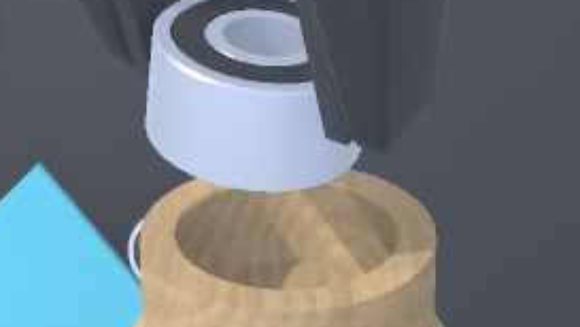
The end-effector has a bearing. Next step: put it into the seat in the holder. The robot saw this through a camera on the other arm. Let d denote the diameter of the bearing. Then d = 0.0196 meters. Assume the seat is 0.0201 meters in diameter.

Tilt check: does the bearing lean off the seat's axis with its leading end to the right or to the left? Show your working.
Leading end at (254, 128)
10 mm back along its center line: (265, 29)
If it were straight, that would be at (252, 23)
The difference has a component of 13.5 px to the right
At about 11.41 px/mm, that's 13.5 / 11.41 = 1.2 mm
Its rear end leans asin(1.2 / 10) = 7° that way, so its leading end points to the left
Answer: Left
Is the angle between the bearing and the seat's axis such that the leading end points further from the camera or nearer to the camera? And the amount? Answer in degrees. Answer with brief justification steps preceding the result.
If it were straight, the bearing would be seen about 66° from end-on
It's seen about 59° from end-on
Its rear end leans 66 - 59 = 7° nearer to the camera, so its leading end points further from the camera
Answer: 7° further
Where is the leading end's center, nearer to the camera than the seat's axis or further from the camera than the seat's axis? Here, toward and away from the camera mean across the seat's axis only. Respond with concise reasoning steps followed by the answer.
Leading end at (254, 128), seat at (287, 227)
Gap along the axis ≈ 9.6 mm
Pushed straight in, it lands at (255, 223)
Its miss has a component of 4.4 px further from the camera
Scale that way ≈ 5.41 px/mm
Offset = 4.4 / 5.41 = 0.8 mm
Answer: Further
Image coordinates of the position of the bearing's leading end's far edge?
(256, 75)
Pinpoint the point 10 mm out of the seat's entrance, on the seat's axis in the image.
(286, 127)
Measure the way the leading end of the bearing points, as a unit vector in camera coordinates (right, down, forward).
[-0.11, 0.92, 0.37]
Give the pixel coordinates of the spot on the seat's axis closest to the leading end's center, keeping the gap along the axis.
(286, 131)
